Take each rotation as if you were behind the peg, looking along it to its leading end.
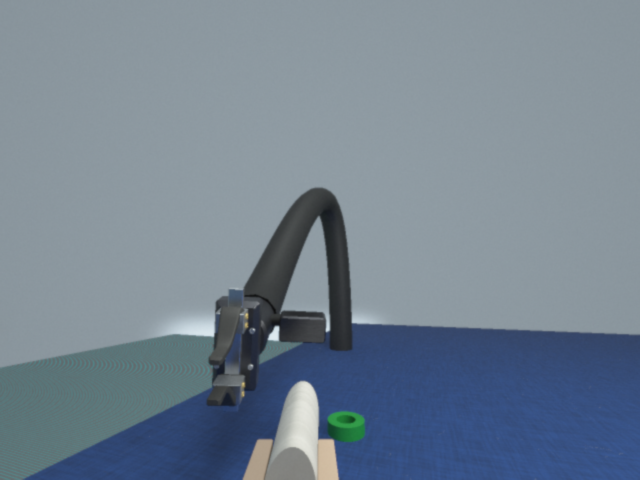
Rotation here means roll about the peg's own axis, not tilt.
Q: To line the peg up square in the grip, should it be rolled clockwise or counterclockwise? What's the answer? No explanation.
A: counterclockwise

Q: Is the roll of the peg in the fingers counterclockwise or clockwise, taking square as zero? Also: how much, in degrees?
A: clockwise, 6.2 degrees
